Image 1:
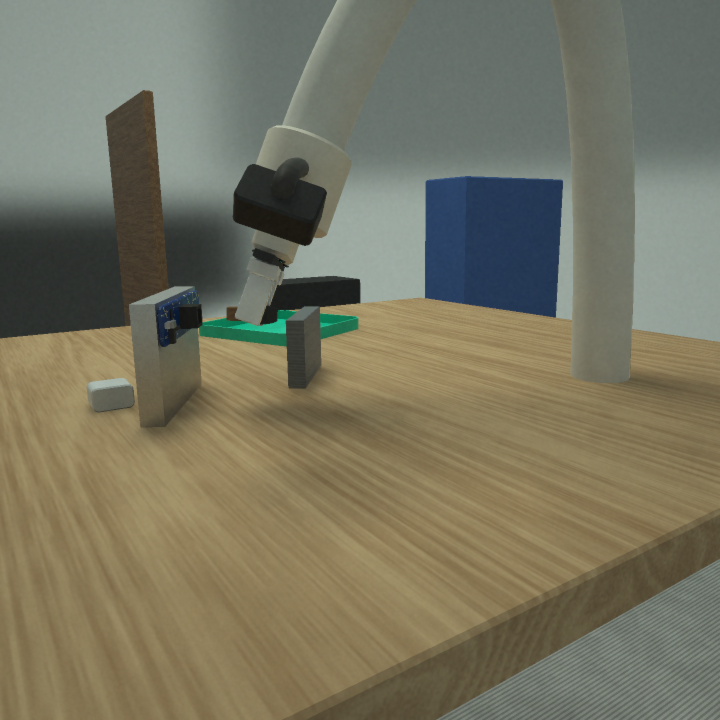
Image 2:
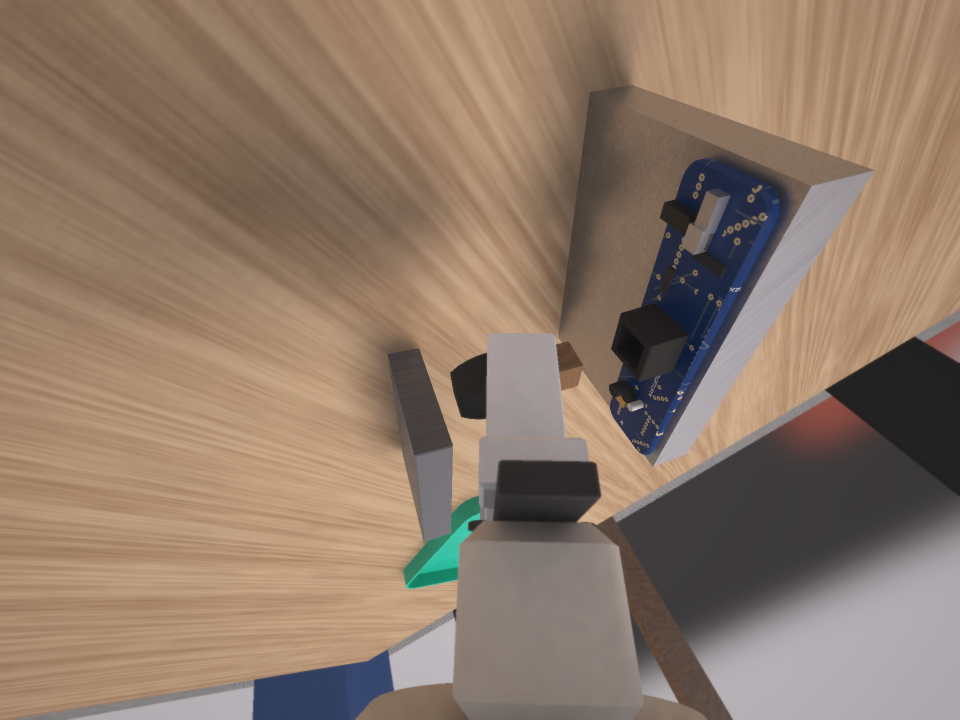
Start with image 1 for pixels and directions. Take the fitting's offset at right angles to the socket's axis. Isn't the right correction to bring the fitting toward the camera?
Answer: No
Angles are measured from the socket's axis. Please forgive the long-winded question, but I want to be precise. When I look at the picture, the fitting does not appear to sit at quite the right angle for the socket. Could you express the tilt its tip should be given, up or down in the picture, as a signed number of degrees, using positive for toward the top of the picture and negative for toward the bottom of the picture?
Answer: -3°
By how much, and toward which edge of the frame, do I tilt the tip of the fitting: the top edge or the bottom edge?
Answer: 3° toward the bottom edge
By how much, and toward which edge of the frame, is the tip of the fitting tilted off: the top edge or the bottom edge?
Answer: 3° toward the top edge
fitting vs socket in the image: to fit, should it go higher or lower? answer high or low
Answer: low
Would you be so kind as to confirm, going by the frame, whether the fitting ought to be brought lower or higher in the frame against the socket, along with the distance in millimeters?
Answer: Lower, 2 mm
